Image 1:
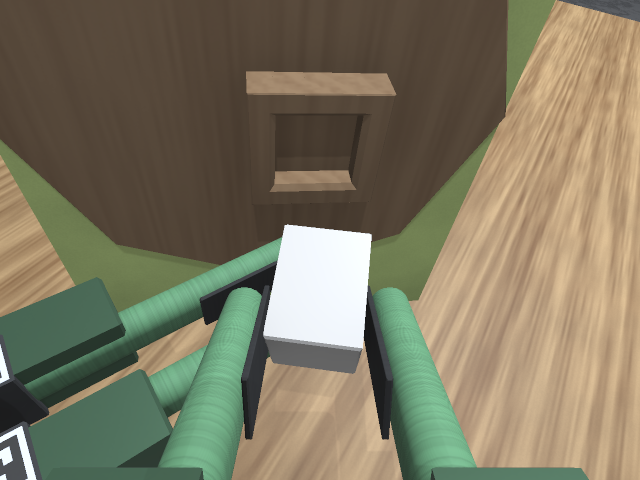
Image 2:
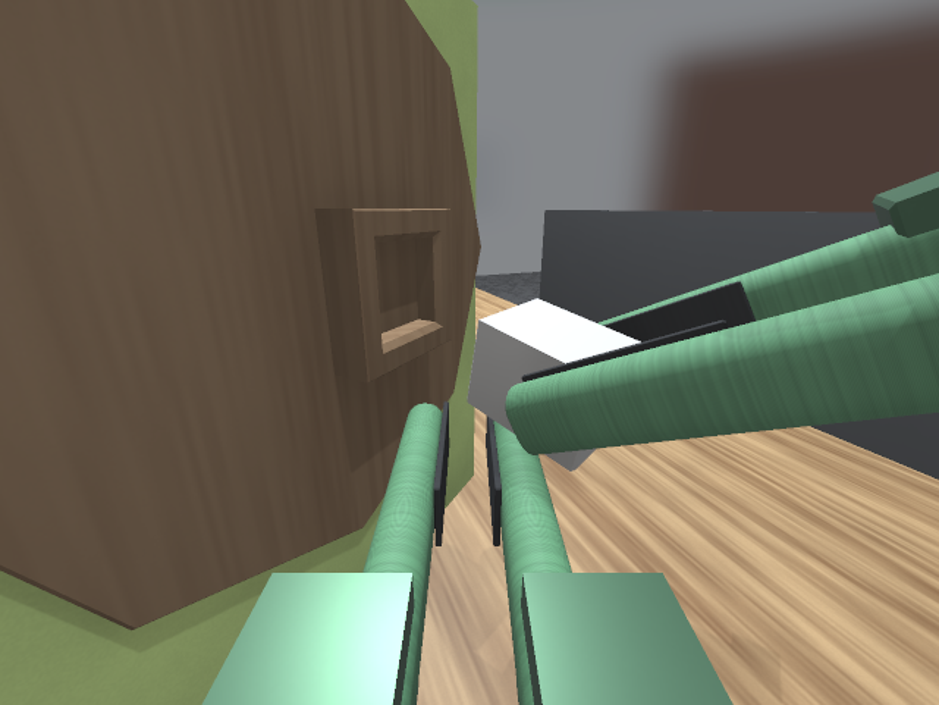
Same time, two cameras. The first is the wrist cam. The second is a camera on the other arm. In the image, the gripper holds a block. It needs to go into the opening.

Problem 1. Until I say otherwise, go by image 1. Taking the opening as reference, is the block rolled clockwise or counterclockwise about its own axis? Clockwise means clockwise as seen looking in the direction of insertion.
counterclockwise
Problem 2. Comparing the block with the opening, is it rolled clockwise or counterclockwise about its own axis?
counterclockwise
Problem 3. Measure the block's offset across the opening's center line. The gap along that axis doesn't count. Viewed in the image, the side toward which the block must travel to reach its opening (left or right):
Right
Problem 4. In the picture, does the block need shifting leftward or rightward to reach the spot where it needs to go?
It needs shifting rightward.
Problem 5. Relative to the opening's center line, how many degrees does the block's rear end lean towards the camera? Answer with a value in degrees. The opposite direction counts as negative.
-9
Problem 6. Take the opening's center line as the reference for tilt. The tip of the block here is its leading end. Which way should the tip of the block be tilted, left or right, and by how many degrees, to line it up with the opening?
Left, 16 degrees
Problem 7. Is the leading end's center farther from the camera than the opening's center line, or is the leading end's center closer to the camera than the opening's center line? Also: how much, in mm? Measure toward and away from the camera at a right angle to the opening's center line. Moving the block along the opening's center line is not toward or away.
farther, 15 mm
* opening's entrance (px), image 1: (317,155)
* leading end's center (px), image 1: (327,249)
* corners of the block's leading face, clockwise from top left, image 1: (287,224), (369,233), (362,270), (291,262)
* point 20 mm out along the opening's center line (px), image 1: (325,195)
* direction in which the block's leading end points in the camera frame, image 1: [0.13, -0.85, 0.51]
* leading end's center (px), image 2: (501,348)
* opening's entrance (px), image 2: (413,288)
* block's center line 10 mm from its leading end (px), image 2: (528,363)
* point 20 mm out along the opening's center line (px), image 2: (470,294)
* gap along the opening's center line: 30 mm
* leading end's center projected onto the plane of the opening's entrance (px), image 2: (417,334)
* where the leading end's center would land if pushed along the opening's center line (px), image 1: (316,187)
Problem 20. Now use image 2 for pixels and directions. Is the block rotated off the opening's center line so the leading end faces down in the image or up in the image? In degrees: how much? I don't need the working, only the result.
up, 15°
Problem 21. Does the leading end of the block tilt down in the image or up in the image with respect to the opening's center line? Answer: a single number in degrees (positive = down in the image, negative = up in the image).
-15
